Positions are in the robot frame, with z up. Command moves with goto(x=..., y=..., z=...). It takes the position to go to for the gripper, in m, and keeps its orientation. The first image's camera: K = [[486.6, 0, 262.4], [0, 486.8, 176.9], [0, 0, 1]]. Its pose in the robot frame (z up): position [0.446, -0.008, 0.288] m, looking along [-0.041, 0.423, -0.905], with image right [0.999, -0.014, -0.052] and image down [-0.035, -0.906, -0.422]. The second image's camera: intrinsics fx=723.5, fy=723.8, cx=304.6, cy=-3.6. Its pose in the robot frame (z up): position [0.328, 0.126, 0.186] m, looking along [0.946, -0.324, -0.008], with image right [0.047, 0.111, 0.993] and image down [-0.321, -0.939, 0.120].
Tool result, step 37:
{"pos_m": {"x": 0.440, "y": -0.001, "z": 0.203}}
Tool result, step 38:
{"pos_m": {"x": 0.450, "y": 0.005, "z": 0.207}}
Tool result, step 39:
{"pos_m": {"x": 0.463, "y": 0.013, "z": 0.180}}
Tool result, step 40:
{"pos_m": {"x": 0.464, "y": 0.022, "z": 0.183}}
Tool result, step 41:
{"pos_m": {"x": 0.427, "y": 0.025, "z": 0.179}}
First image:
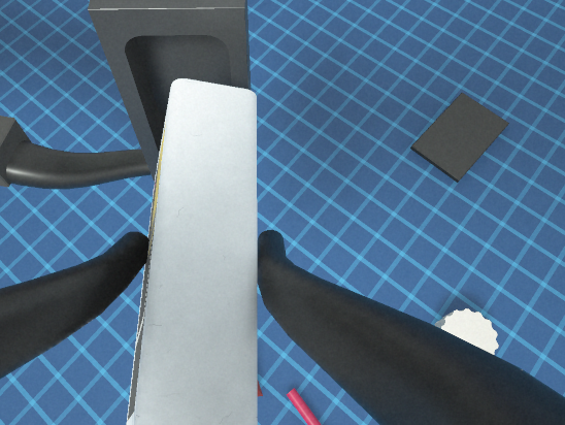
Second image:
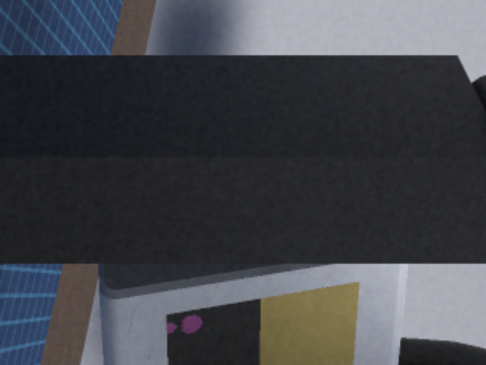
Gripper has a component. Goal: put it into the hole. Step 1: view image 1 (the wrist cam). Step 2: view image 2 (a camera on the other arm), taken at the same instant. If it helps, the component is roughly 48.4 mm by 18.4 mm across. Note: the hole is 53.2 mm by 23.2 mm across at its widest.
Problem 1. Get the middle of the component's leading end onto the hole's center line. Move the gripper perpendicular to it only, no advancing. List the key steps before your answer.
Now at {"x": 0.427, "y": 0.025, "z": 0.179}
Move by {"x": -0.003, "y": 0.000, "z": 0.000}
x: 0.427 - 0.003 = 0.424
y: 0.025 + 0.000 = 0.025
z: 0.179 + 0.000 = 0.179
Answer: goto(x=0.424, y=0.025, z=0.179)
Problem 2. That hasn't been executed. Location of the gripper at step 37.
{"x": 0.440, "y": -0.001, "z": 0.203}
